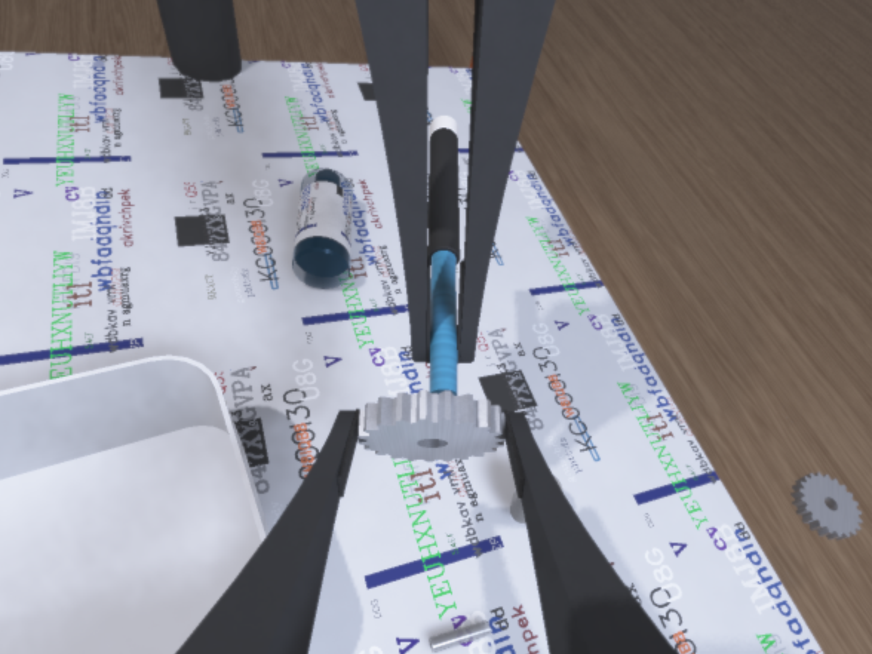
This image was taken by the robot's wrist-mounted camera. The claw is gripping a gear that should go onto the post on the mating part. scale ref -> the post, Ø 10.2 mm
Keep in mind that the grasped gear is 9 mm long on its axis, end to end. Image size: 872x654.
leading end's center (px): (432, 418)
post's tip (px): (443, 395)
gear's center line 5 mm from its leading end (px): (432, 431)
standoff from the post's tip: 9 mm
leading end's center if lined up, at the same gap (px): (443, 417)
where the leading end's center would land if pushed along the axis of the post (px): (432, 395)
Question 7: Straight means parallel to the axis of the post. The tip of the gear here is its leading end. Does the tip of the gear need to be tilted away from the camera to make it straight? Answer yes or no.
yes
